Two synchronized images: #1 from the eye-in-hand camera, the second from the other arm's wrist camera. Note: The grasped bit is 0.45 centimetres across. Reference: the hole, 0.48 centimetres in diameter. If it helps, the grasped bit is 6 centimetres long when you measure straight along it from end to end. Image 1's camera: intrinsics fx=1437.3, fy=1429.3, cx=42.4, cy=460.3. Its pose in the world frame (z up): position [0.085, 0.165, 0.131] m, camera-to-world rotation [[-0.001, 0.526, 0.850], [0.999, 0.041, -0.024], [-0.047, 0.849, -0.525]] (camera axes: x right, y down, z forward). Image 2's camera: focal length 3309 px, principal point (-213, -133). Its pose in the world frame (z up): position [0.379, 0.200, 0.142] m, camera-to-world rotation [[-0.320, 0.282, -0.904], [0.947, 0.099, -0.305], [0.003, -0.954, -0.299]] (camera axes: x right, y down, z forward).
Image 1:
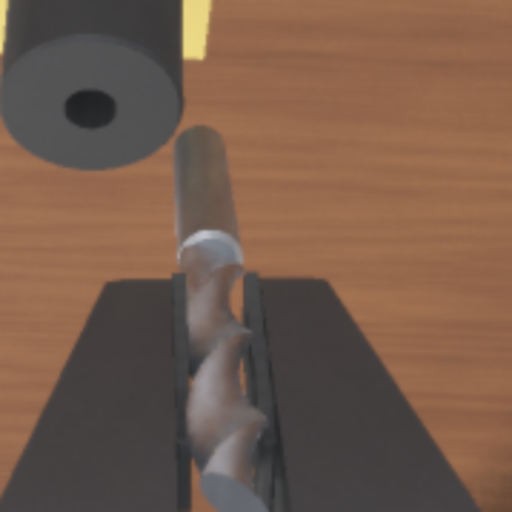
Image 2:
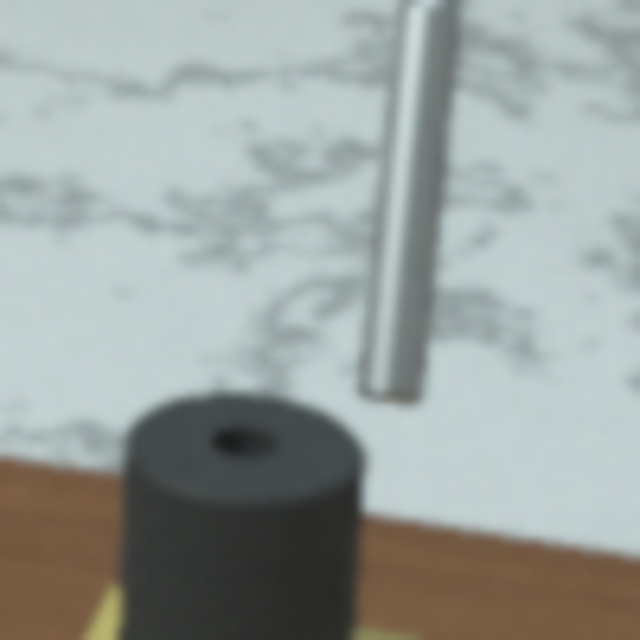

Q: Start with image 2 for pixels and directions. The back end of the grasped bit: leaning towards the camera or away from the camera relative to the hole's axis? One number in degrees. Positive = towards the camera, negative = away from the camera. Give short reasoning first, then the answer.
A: If it were straight, the grasped bit would be seen about 64° from end-on
It's seen about 93° from end-on
Its back end leans 93 - 64 = 29° away from the camera, so its leading end points towards the camera
Answer: -29
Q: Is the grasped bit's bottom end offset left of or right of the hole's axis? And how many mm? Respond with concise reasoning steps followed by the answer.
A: Leading end at (389, 402), hole at (245, 442)
Gap along the axis ≈ 4.5 mm
Pushed straight in, it lands at (385, 463)
Its miss has a component of 141.3 px right
Scale that way ≈ 15.02 px/mm
Offset = 141.3 / 15.02 = 9.4 mm
Answer: 9.4 mm right
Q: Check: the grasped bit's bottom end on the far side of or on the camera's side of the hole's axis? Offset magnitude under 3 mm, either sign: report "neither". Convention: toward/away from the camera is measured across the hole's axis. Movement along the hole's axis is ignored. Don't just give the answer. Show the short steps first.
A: Image 2: leading end at (389, 402), hole at (245, 442)
Image 1: leading end at (198, 149), hole at (90, 109)
Let g be the gap along the axis, d the offset away from image 2's camera, and s the offset to the right in image 2
s ≈ 9.4 mm
In image 2 it looks 3.3 mm out along the axis: 0.89 g + 0.45 d - 0.01 s = 3.3
In image 1 it looks 3.1 mm out along the axis: 0.7 g - 0.71 d - 0.11 s = 3.1
Solving: g = 4.5 mm, d = -1.4 mm
Answer: neither
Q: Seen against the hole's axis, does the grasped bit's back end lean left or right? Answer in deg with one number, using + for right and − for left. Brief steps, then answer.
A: Leading end at (389, 402)
20 mm back along its center line: (419, 106)
If it were straight, that would be at (407, 123)
The difference has a component of 15.0 px right
At about 15.34 px/mm, that's 15.0 / 15.34 = 1.0 mm
Its back end leans asin(1.0 / 20) = 3° that way, so its leading end points left
Answer: +3
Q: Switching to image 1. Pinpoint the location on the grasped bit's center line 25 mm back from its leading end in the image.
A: (209, 252)
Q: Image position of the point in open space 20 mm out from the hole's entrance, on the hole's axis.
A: (83, 286)
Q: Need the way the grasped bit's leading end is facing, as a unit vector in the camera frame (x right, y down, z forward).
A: [0.06, -0.48, 0.87]
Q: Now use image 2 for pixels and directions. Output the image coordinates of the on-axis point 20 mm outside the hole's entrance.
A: (258, 169)
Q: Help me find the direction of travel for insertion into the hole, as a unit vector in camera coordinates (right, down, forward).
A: [0.00, 0.95, 0.30]
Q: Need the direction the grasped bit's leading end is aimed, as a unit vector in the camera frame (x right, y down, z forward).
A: [-0.14, 0.97, -0.19]
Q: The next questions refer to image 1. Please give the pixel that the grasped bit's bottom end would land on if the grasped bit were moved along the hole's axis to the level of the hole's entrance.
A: (198, 112)
